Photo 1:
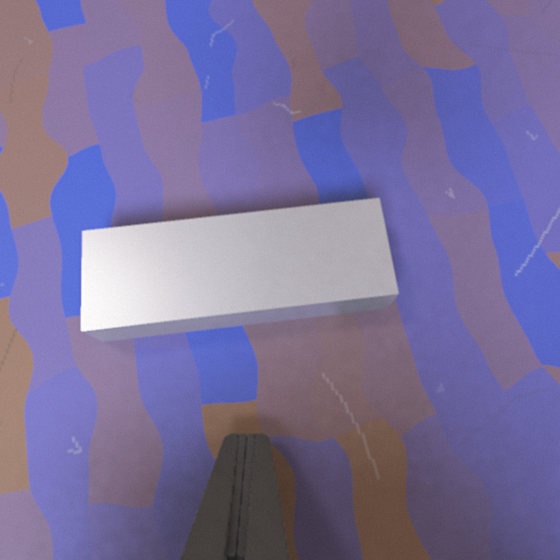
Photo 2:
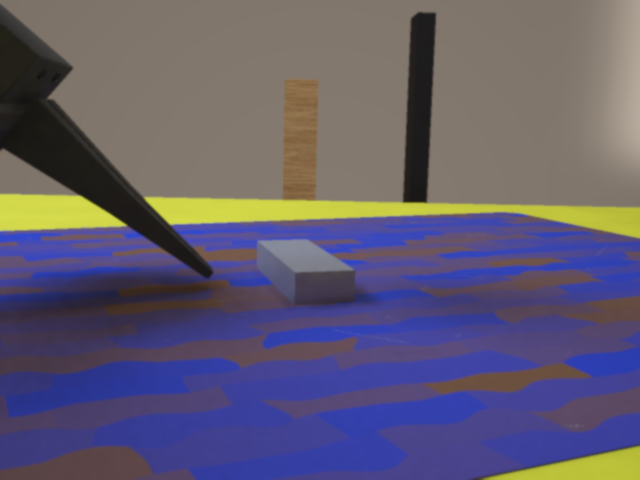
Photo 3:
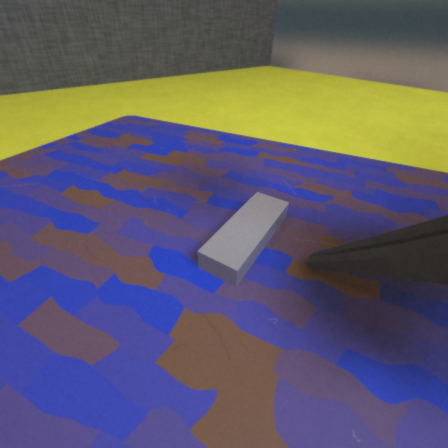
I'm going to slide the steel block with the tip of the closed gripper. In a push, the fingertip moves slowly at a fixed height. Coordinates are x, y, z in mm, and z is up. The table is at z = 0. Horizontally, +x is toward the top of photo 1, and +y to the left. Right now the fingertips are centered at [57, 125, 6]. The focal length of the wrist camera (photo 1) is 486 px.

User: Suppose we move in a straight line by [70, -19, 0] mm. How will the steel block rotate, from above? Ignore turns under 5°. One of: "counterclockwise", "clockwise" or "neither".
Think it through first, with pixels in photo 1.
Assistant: The push goes from [247, 438] to [316, 191].
In photo 1, it goes mostly up.
The center of mass is at [239, 270].
The push's line passes right of the center of mass.
Pushing up, right of the center of mass, turns it counterclockwise.
Answer: counterclockwise
